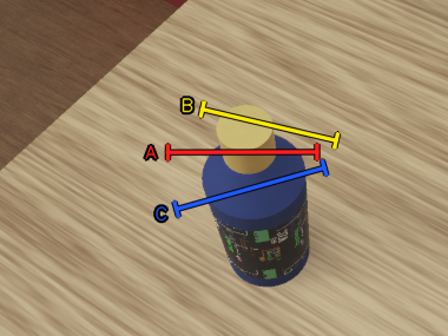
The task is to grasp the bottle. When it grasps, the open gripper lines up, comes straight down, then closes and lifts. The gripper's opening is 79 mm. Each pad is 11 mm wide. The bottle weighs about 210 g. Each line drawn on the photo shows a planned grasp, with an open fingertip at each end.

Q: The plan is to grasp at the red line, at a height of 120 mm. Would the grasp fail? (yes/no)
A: no
